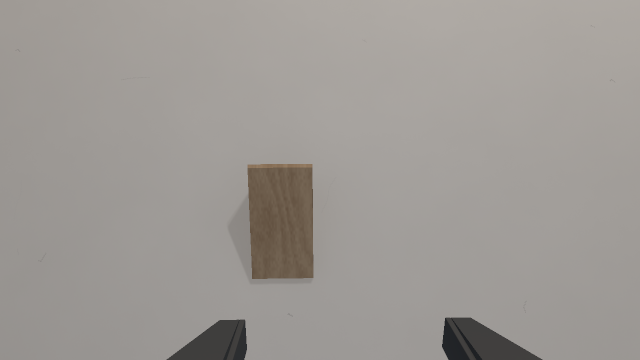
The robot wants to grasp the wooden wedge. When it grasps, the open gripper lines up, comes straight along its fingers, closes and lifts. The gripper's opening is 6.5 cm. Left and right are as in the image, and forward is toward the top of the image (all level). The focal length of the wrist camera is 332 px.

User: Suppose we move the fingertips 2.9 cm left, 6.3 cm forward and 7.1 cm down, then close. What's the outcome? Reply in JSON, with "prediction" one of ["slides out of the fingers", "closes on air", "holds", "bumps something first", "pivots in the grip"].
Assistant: {"prediction": "holds"}
